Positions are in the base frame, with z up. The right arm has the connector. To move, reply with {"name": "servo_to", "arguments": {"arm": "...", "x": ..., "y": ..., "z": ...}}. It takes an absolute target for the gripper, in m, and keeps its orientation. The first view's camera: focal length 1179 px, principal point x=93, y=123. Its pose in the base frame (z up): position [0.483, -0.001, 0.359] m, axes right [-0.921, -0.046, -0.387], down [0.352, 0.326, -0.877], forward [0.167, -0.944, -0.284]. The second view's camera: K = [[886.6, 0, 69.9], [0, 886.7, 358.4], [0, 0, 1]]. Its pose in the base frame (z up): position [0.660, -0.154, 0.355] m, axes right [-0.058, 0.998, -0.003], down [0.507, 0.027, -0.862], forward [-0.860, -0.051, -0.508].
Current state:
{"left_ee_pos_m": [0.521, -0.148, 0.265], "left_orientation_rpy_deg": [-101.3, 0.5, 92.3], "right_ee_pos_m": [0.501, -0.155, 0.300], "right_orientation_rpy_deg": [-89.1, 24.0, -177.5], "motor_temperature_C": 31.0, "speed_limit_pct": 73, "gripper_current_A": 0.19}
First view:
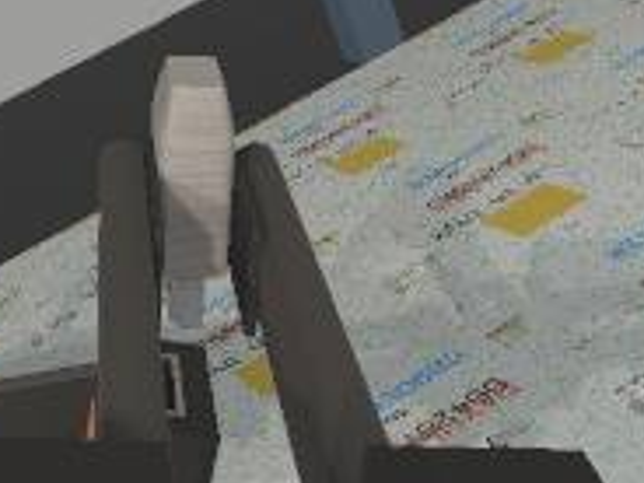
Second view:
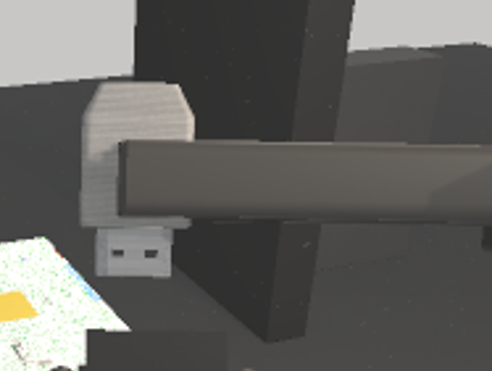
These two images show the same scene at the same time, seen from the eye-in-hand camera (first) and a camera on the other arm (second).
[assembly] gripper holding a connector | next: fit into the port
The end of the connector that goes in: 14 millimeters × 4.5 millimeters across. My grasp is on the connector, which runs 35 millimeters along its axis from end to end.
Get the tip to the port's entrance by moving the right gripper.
{"name": "servo_to", "arguments": {"arm": "right", "x": 0.508, "y": -0.151, "z": 0.292}}
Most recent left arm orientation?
[-101.3, 0.5, 92.3]
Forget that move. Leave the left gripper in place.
{"name": "servo_to", "arguments": {"arm": "left", "x": 0.521, "y": -0.148, "z": 0.265}}
